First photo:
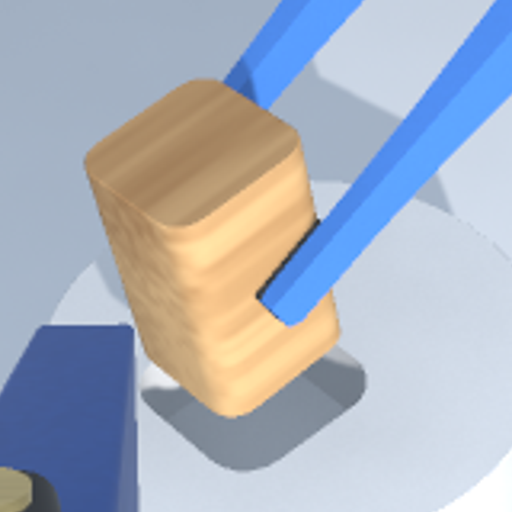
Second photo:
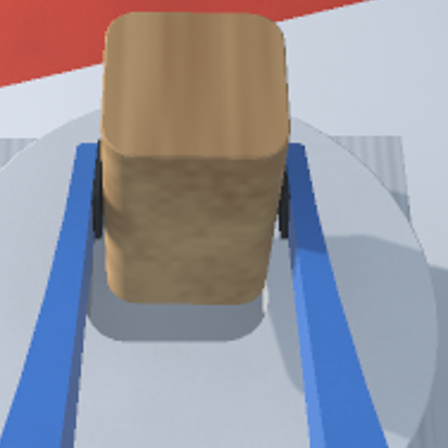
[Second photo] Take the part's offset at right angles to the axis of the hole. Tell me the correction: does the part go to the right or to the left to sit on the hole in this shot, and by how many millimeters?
To the left, 1.7 millimeters

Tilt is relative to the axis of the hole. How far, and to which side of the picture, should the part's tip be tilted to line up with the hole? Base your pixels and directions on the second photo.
2° to the right

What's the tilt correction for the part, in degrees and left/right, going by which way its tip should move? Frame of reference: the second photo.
2° right

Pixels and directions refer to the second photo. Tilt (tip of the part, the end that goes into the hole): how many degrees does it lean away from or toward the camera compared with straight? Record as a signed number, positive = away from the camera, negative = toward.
-5°

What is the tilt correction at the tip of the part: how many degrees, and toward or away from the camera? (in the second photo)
5° away from the camera
